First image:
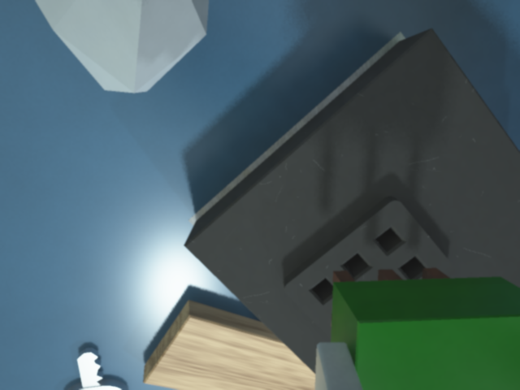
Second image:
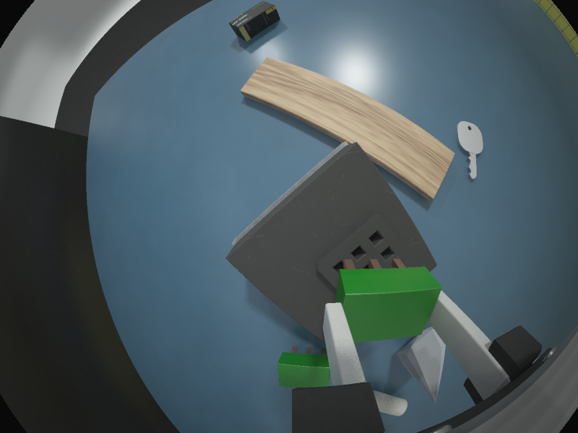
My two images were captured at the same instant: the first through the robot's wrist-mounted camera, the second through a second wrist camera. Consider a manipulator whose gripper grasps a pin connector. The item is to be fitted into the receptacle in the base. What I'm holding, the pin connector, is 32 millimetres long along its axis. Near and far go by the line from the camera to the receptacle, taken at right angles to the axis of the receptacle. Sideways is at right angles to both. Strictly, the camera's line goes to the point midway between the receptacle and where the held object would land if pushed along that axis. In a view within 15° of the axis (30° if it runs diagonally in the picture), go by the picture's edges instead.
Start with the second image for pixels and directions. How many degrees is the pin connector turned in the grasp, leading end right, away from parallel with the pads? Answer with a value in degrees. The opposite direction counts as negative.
4.1

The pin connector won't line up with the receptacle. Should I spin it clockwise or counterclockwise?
Spin it 41.9° counterclockwise.

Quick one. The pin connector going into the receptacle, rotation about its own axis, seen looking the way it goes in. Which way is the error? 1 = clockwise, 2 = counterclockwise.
1

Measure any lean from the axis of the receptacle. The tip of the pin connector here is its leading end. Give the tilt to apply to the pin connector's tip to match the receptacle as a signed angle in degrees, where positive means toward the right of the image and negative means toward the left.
-5.4°

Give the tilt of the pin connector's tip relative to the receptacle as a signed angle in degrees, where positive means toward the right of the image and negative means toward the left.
+5.4°

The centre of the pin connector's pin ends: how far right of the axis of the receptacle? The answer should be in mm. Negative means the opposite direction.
-0.9

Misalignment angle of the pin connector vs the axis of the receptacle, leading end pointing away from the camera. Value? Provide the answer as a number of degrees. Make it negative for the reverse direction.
-0.4

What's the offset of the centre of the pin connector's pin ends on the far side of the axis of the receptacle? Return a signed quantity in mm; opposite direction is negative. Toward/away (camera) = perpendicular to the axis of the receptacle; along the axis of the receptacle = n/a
0.6
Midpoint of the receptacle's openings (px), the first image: [369, 280]
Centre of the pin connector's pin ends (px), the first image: [383, 296]
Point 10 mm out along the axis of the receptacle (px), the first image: [380, 298]
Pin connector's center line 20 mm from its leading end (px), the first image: [422, 342]
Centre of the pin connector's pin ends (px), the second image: [370, 273]
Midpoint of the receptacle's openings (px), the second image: [364, 261]
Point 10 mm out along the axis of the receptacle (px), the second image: [370, 270]
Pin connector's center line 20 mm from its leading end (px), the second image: [381, 299]
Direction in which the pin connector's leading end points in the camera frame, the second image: [0.07, -0.32, 0.95]
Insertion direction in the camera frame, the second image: [0.00, -0.26, 0.97]
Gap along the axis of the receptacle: 11.1 mm
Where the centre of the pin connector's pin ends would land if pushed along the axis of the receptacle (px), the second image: [363, 263]
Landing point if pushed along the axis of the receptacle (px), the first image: [370, 276]
